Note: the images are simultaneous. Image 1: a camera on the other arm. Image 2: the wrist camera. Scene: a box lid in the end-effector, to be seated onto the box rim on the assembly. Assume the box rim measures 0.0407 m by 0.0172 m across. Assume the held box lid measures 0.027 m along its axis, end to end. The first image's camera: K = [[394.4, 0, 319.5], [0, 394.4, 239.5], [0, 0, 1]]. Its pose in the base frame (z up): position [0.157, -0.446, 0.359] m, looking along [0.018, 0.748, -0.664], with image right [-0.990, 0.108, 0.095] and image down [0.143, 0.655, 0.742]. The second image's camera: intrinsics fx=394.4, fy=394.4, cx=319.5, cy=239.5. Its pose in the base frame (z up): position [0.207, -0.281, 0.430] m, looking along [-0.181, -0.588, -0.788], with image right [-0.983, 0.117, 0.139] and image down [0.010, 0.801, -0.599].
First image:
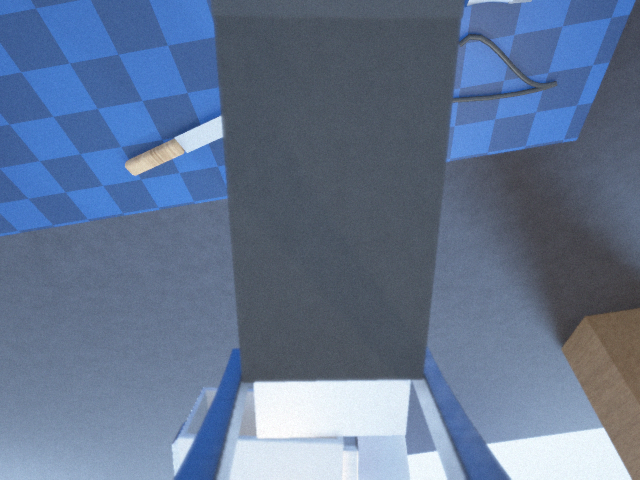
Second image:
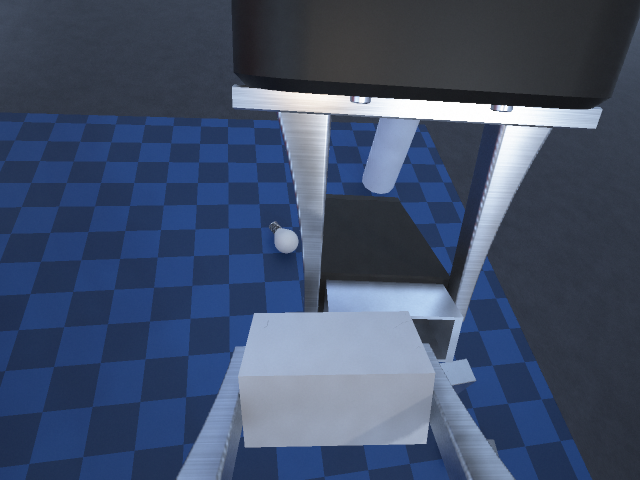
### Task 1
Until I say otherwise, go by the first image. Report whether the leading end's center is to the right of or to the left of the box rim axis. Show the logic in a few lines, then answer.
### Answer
Leading end at (266, 412), box rim at (330, 413)
Gap along the axis ≈ 0.8 mm
Pushed straight on, it lands at (266, 410)
Its miss has a component of 63.9 px to the left
Scale that way ≈ 3.38 px/mm
Offset = 63.9 / 3.38 = 18.9 mm
Final answer: Left
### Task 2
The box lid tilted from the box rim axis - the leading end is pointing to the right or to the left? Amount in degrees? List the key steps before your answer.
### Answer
Leading end at (266, 412)
20 mm back along its center line: (268, 465)
If it were straight, that would be at (269, 463)
The difference has a component of 0.8 px to the left
At about 3.21 px/mm, that's 0.8 / 3.21 = 0.2 mm
Its back end leans asin(0.2 / 20) = 1° that way, so its leading end points to the right
Final answer: 1 degree right
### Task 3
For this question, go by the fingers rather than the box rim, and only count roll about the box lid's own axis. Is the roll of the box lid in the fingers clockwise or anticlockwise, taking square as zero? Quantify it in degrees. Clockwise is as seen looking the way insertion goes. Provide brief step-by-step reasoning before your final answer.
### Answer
Across its leading end, its midline runs from (191, 410) to (342, 415)
Square in the fingers, that would run from (191, 410) to (342, 415)
So it's rolled about 0°
Final answer: 0 degrees
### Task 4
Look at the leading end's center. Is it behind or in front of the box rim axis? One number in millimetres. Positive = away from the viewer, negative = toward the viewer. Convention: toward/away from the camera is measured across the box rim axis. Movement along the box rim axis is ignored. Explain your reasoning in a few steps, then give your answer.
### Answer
The first image: leading end at (266, 412), box rim at (330, 413)
The second image: leading end at (331, 342), box rim at (392, 338)
Let g be the gap along the axis, d the offset away from the first image's camera, and s the offset to the right in the first image
s ≈ -18.9 mm
In the first image it looks 0.3 mm out along the axis: 0.73 g - 0.68 d - 0.07 s = 0.3
In the second image it looks -3.7 mm out along the axis: 0.64 g + 0.7 d + 0.31 s = -3.7
Solving: g = 0.8 mm, d = 2.4 mm
Final answer: 2.4
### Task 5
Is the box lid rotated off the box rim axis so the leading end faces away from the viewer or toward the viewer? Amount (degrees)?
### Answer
3 degrees away
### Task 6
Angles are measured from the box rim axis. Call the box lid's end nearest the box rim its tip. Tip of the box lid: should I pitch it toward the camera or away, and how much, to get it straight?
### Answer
Toward, 3°
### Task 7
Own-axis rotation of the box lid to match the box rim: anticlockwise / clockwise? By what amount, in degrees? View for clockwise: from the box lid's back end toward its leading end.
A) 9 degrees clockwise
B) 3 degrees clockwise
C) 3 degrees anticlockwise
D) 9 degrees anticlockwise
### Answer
B
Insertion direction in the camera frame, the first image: [0.00, -0.94, -0.33]
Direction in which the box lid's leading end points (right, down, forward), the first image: [0.01, -0.96, -0.28]
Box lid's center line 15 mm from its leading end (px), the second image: (333, 376)
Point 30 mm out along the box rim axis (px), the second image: (417, 418)
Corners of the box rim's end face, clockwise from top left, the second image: (328, 313), (463, 317), (452, 362), (325, 358)
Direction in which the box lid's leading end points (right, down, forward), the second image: [-0.02, -0.36, 0.93]
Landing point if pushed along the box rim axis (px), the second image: (330, 341)
